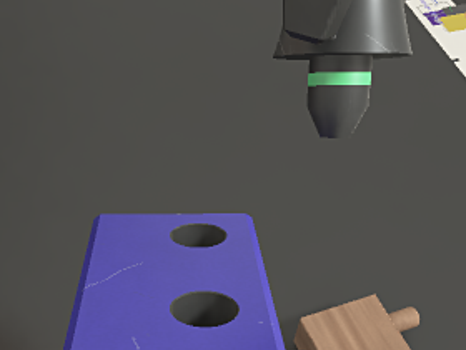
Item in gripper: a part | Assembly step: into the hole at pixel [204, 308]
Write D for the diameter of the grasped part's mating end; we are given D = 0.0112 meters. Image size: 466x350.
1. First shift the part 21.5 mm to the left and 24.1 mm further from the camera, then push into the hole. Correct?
Not yet. That move goes the wrong way. Tilt the part's back end 2° to the right and 14° nearer to the camera, pivoting on its tip. Move the part 21.5 mm to the left and 24.1 mm nearer to the camera. Then slide it straight in.
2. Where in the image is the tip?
[335, 137]
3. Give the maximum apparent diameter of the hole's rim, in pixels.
67 px
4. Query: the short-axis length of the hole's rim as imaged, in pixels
35 px
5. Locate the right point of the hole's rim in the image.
[237, 310]
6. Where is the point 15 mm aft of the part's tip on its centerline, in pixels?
[341, 51]
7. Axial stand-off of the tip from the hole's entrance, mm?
25.1 mm
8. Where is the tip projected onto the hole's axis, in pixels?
[207, 176]
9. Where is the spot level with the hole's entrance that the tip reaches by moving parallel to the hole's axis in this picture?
[319, 256]
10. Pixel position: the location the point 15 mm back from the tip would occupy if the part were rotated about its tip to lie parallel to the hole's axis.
[346, 52]
